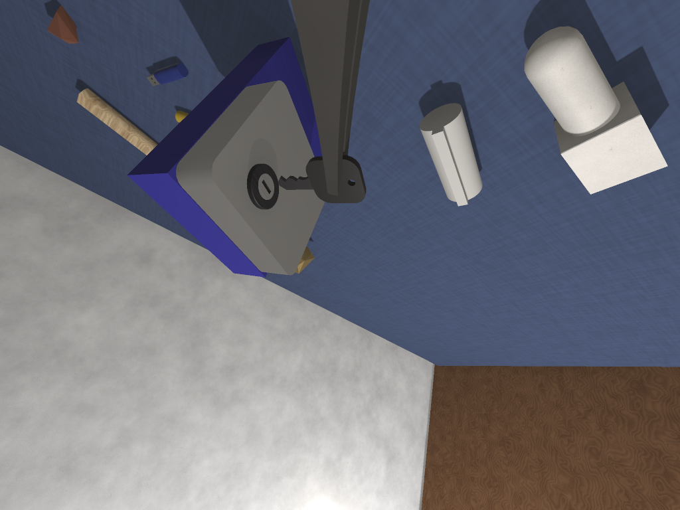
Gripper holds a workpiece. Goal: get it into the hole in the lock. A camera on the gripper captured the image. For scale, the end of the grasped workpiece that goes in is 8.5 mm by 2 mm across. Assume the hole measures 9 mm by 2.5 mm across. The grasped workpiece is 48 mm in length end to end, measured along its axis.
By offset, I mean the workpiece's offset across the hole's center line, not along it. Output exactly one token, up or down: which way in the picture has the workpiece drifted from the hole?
up
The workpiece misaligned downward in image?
No
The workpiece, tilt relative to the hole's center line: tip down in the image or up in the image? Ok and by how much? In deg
0.0°
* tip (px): x=279, y=182
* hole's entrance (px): x=266, y=186
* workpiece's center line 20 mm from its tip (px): x=311, y=181
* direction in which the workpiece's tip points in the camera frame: [-0.93, -0.08, 0.37]
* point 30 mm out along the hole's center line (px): x=313, y=185
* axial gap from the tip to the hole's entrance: 9.5 mm
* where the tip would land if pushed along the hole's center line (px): x=265, y=183
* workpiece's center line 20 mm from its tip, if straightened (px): x=311, y=181
